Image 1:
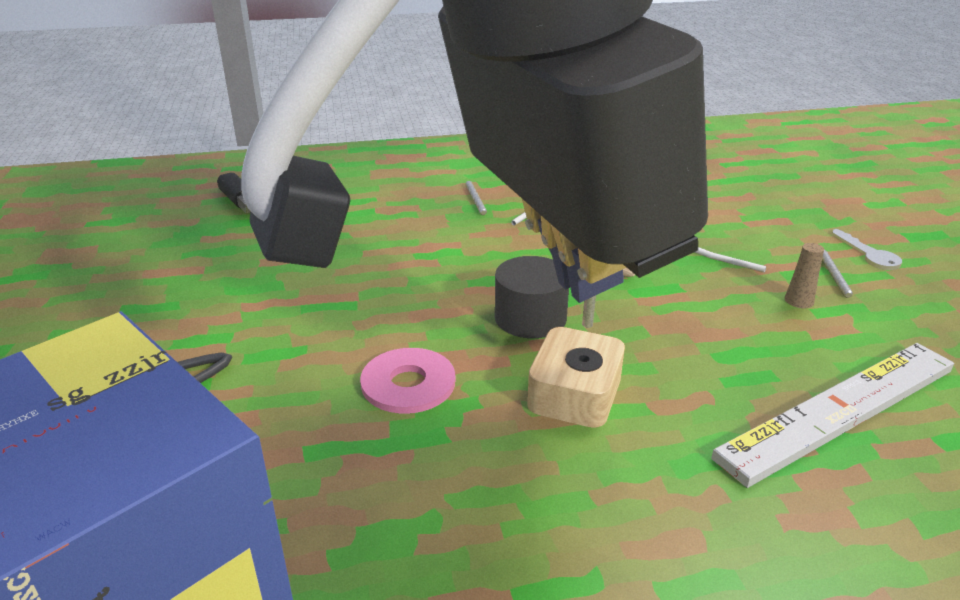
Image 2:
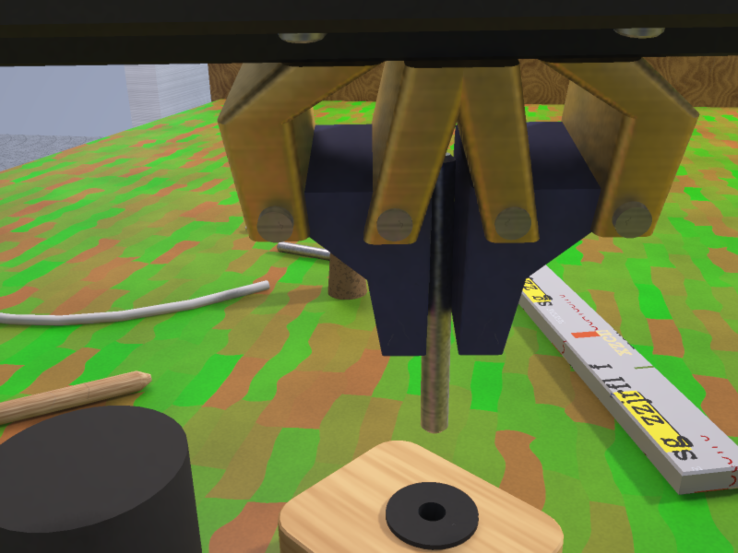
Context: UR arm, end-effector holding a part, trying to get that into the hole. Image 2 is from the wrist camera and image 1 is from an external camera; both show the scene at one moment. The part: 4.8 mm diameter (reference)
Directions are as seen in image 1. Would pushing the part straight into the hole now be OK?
Yes. It's lined up and straight, so slide it straight in.
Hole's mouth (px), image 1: [584, 358]
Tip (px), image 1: [587, 325]
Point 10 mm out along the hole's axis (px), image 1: [585, 340]
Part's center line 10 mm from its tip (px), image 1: [589, 307]
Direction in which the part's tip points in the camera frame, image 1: [-0.01, 0.84, 0.54]
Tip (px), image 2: [434, 428]
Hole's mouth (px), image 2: [431, 511]
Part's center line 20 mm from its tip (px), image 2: [436, 324]
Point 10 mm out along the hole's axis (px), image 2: [433, 466]
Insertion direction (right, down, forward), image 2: [0.01, 0.93, 0.37]
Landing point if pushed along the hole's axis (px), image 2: [432, 511]
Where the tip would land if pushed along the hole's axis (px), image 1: [584, 358]
